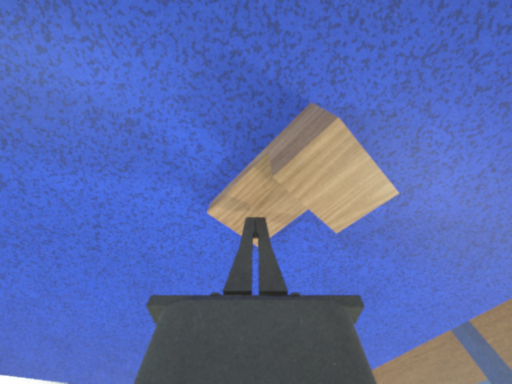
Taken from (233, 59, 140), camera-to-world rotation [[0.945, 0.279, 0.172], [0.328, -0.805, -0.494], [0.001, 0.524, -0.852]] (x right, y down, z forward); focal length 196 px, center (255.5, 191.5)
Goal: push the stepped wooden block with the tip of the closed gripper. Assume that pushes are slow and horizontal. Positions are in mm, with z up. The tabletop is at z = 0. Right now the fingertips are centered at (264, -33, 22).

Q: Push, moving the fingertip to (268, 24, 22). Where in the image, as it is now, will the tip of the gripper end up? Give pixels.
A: (291, 154)

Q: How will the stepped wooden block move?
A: It slides, and turns clockwise by about 15° (seen from above).
